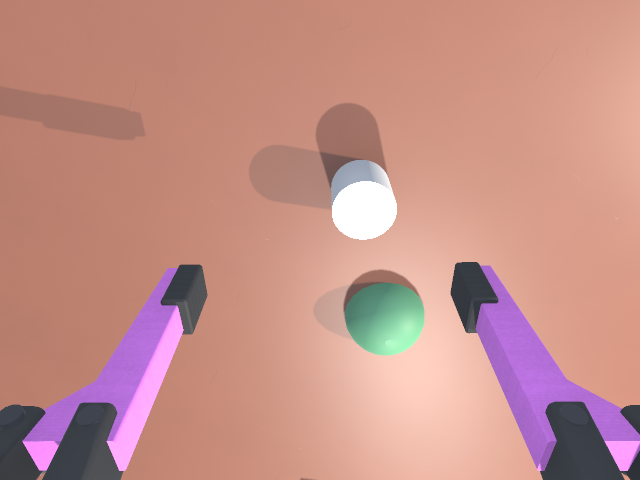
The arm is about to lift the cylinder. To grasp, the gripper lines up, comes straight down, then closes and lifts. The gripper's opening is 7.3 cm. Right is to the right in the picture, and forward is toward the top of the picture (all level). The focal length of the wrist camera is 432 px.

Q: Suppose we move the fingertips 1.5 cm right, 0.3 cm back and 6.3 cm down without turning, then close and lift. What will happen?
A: It's held firmly, and lifts cleanly.

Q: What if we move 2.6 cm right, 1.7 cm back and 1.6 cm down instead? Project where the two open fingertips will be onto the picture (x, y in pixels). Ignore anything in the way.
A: (298, 292) and (509, 291)

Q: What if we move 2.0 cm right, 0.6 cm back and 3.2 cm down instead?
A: (282, 242) and (482, 240)

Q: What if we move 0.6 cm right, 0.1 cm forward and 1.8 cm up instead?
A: (211, 318) and (494, 316)
